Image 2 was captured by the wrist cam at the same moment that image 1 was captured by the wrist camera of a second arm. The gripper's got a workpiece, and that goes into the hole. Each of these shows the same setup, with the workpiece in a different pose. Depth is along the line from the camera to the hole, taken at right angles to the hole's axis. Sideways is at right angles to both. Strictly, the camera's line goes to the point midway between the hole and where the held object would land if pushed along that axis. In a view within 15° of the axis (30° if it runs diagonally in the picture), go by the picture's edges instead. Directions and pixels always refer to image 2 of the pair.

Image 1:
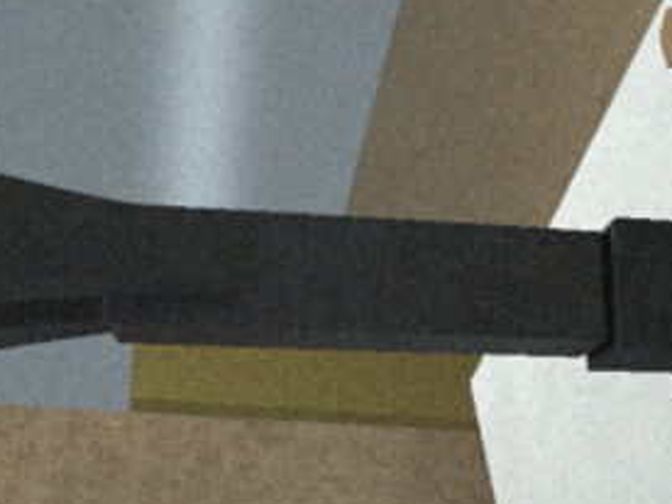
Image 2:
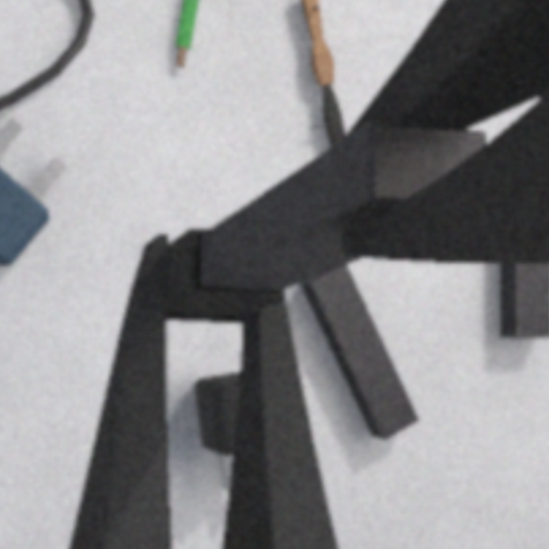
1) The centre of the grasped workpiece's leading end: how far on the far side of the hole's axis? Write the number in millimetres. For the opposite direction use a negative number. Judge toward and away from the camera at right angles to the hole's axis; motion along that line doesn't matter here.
0.0
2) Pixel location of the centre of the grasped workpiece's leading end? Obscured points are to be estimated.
(240, 262)
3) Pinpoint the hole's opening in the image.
(238, 263)
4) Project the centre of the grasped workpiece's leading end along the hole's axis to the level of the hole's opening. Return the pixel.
(238, 263)

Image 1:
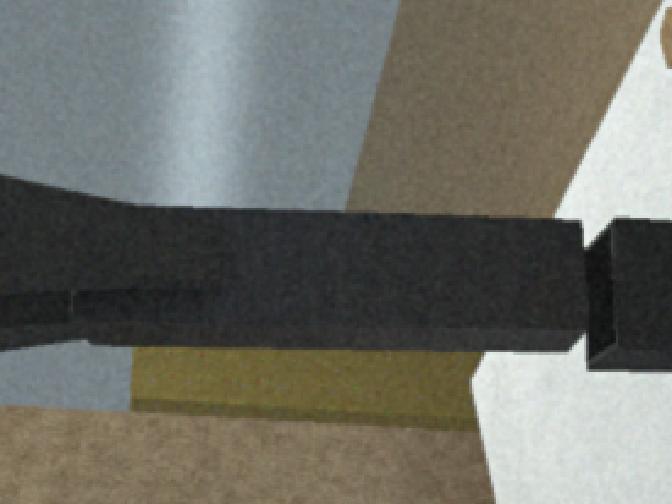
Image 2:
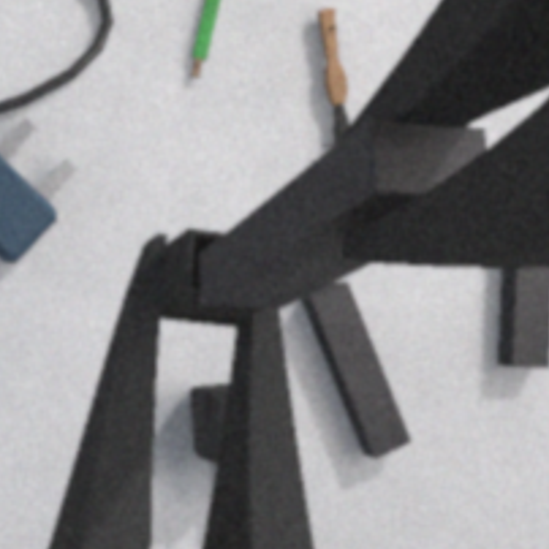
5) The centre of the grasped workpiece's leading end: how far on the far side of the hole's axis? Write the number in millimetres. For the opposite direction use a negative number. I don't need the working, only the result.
-2.4
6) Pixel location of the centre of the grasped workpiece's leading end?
(239, 281)
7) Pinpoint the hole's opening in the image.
(233, 266)
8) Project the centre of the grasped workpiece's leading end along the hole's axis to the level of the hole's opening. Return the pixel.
(231, 285)

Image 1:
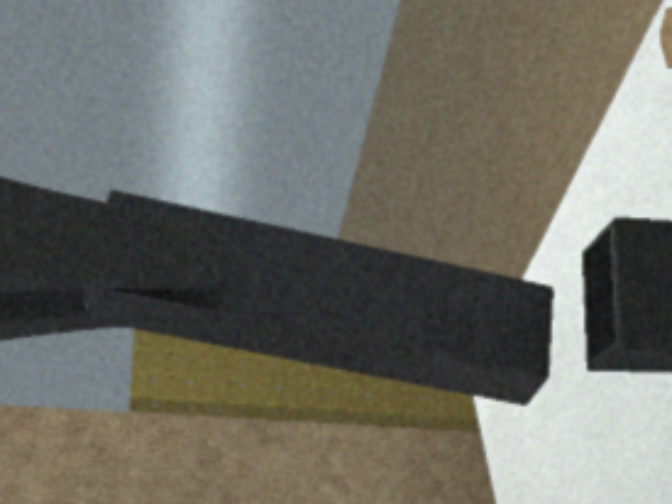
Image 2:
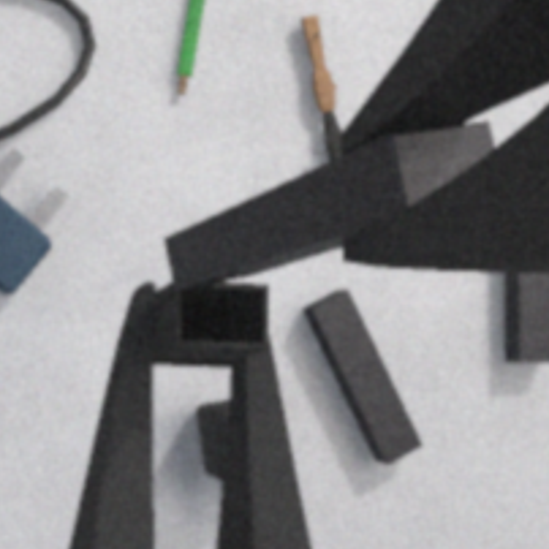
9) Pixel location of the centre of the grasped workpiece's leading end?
(205, 258)
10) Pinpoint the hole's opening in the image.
(222, 314)
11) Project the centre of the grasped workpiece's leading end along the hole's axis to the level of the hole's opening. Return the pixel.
(196, 263)
